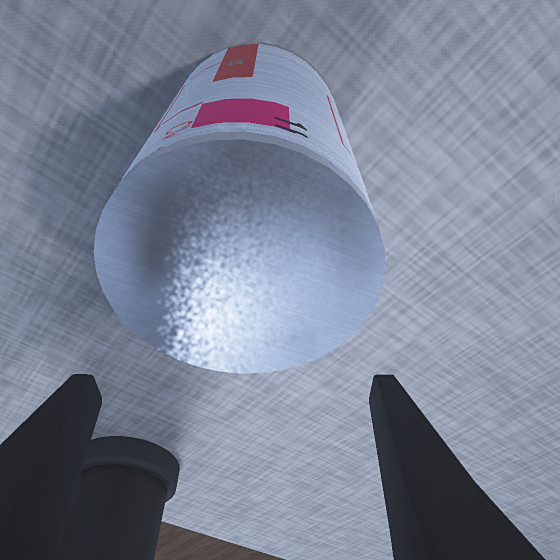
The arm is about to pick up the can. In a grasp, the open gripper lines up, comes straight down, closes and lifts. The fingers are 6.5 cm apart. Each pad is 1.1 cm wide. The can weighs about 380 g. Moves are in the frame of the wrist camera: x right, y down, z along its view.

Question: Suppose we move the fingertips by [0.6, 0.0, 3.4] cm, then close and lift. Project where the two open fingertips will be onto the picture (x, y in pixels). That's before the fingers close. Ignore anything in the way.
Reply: [161, 361] and [366, 361]

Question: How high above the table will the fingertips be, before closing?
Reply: 10.7 cm

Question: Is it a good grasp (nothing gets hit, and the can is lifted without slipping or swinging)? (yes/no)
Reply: no

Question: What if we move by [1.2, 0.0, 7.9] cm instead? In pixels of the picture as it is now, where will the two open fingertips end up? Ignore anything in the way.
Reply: [204, 340] and [359, 340]

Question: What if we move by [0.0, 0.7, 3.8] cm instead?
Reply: [147, 380] and [346, 380]

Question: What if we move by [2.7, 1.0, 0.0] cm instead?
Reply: [211, 427] and [483, 427]

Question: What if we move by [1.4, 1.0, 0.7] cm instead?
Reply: [164, 420] and [418, 419]

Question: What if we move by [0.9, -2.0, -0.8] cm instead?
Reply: [125, 302] and [422, 303]

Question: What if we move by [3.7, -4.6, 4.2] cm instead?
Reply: [261, 217] and [455, 218]

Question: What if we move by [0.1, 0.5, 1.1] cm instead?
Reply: [117, 397] and [365, 397]
